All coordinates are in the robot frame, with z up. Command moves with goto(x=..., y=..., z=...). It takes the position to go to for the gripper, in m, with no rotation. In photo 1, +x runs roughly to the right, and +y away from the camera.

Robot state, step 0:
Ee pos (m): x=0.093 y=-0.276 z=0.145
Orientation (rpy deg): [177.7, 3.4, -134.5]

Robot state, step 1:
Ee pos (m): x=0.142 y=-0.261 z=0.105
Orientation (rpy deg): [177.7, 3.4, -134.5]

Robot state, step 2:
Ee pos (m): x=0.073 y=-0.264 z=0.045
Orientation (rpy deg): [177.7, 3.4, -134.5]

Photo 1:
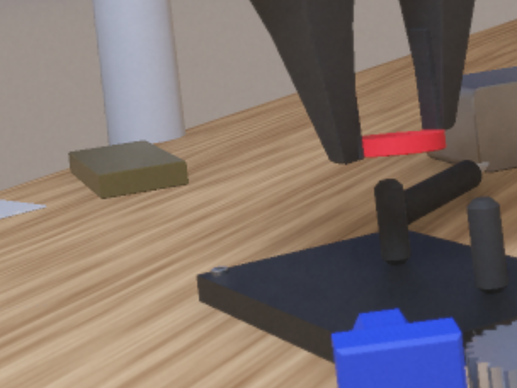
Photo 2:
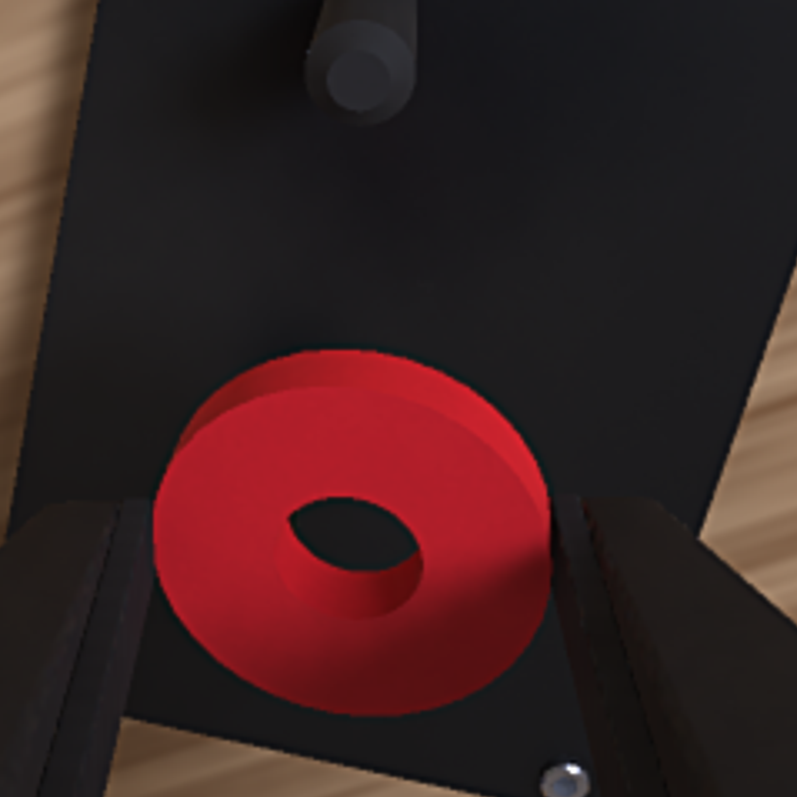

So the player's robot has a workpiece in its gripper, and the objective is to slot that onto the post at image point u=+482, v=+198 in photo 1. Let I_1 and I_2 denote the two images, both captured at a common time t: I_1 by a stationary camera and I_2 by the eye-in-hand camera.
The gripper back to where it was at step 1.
goto(x=0.142, y=-0.261, z=0.105)
